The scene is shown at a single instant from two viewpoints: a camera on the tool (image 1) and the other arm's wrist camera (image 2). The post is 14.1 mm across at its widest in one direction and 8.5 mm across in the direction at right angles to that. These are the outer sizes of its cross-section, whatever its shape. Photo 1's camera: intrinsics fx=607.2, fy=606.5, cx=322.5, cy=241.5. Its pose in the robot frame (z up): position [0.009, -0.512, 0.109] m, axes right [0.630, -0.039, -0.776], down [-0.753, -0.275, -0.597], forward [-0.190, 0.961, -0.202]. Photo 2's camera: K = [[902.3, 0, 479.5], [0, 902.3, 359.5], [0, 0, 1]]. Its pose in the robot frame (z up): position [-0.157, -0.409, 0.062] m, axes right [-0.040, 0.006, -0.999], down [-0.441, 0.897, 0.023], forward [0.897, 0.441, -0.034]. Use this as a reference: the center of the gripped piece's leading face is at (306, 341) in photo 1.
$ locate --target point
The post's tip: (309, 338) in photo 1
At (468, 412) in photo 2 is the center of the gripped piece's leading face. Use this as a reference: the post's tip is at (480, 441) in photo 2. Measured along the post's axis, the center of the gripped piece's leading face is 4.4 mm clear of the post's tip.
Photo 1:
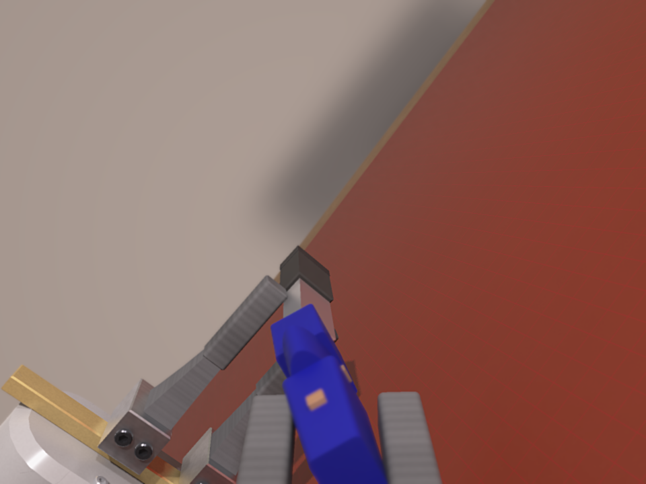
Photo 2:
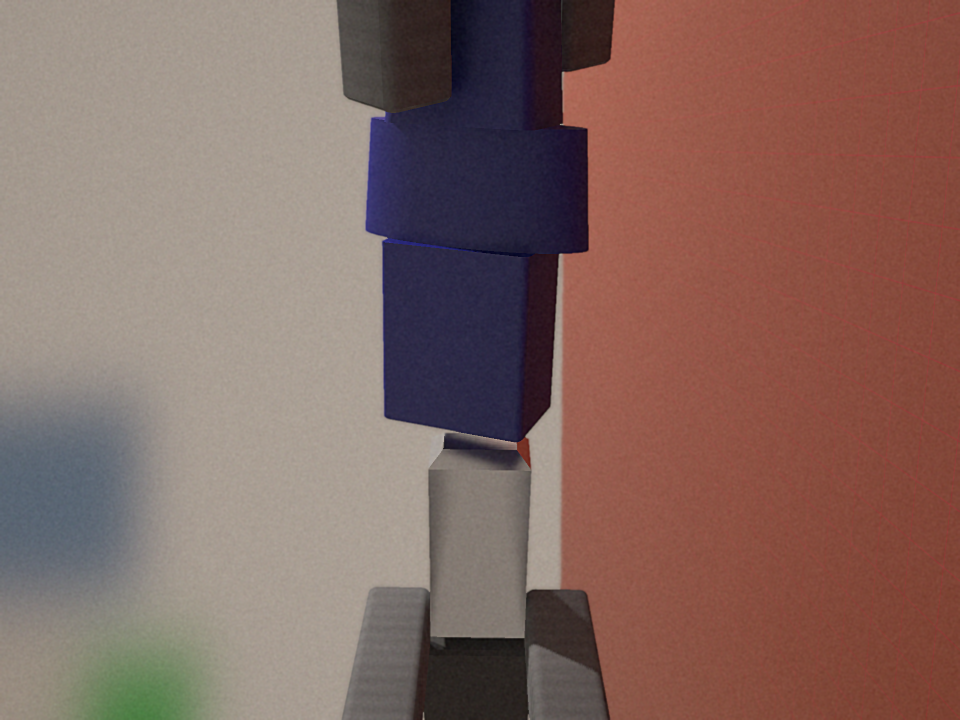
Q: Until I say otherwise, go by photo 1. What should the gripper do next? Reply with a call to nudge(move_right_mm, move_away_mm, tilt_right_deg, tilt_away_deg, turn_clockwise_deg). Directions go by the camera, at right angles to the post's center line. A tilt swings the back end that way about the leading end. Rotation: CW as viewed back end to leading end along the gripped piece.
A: nudge(1.1, 1.2, -6, 5, -21)
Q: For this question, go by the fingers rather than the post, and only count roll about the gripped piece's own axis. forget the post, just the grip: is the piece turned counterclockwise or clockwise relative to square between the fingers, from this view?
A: counterclockwise
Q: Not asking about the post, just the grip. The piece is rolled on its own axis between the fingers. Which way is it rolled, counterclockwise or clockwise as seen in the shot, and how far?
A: Counterclockwise, 26°
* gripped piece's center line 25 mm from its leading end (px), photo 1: (317, 377)
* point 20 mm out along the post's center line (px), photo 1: (312, 370)
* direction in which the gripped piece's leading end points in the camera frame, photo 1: [-0.14, -0.20, 0.97]
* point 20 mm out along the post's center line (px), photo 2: (482, 308)
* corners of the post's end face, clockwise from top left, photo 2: (444, 432), (516, 433), (517, 450), (443, 449)
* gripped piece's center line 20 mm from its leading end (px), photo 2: (472, 269)
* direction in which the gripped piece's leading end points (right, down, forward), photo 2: [-0.03, 0.94, 0.33]
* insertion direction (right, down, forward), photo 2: [-0.01, 0.90, 0.44]
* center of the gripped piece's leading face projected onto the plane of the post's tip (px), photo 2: (468, 440)
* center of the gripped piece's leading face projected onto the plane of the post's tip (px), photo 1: (305, 334)
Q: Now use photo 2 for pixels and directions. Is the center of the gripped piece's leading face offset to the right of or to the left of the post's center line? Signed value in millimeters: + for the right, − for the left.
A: -1.6
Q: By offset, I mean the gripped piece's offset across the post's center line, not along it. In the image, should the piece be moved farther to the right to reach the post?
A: Yes
